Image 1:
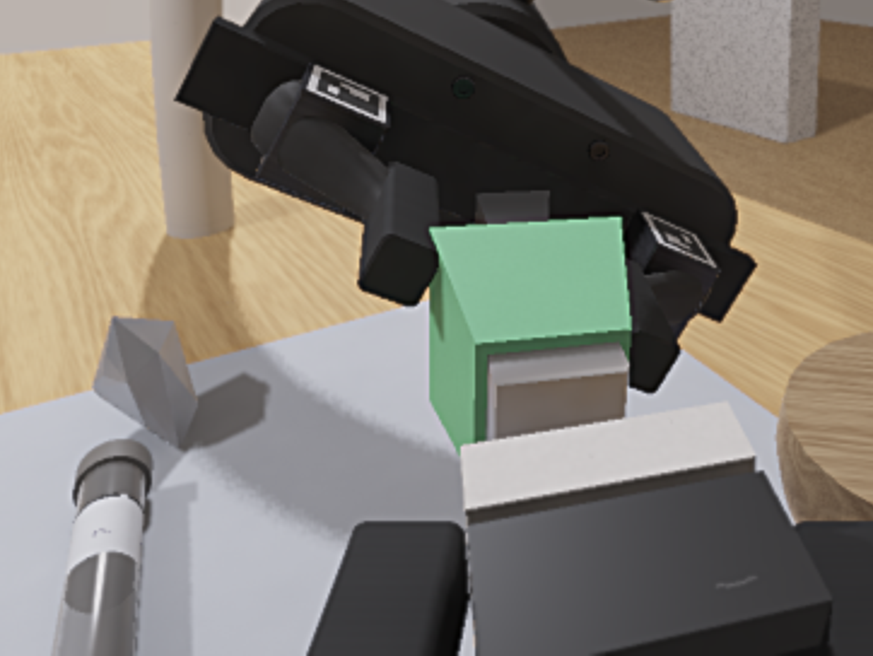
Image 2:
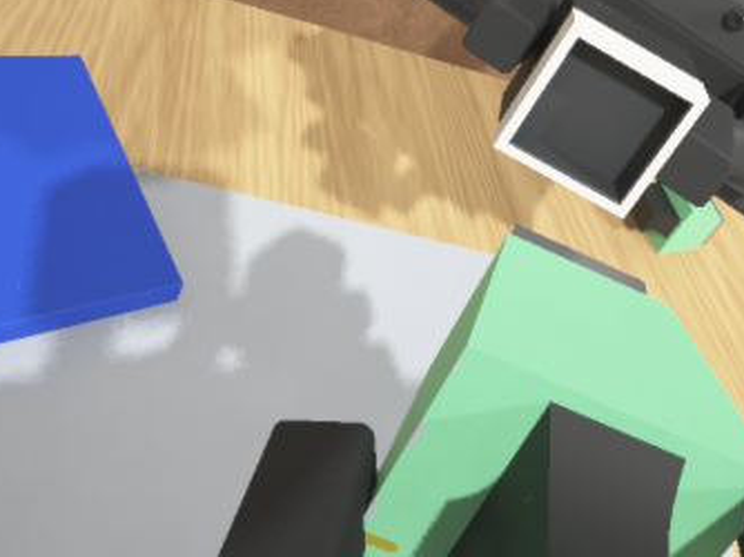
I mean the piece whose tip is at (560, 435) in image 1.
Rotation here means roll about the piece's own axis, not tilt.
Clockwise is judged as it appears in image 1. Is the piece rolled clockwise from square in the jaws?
No
